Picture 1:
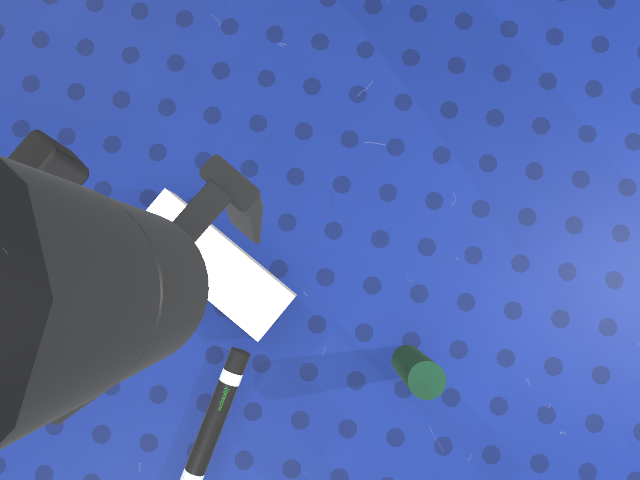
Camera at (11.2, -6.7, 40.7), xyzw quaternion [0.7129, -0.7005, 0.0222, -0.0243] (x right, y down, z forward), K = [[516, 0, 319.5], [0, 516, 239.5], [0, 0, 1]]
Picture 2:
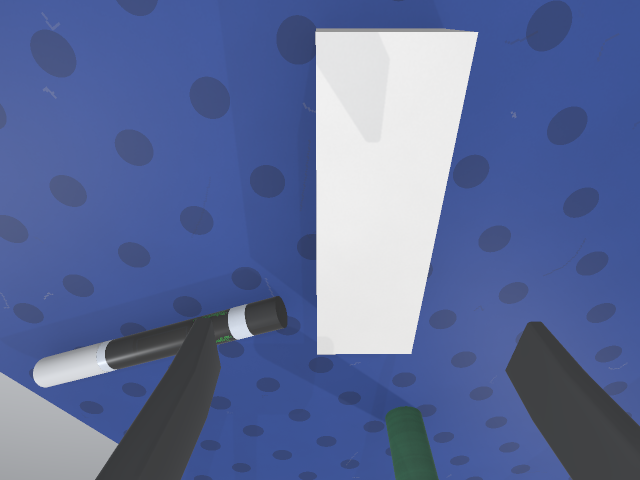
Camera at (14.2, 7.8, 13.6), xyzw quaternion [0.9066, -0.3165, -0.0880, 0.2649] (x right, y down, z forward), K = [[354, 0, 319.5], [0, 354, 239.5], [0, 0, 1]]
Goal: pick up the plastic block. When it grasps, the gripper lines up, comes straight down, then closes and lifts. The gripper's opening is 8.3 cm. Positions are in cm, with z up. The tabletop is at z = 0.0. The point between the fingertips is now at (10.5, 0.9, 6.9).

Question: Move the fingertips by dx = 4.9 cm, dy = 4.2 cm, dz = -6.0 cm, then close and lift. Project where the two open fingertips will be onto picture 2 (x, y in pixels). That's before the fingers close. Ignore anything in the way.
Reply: (270, 64) and (523, 70)

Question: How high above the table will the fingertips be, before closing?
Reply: 0.9 cm

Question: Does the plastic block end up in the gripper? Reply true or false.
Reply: true
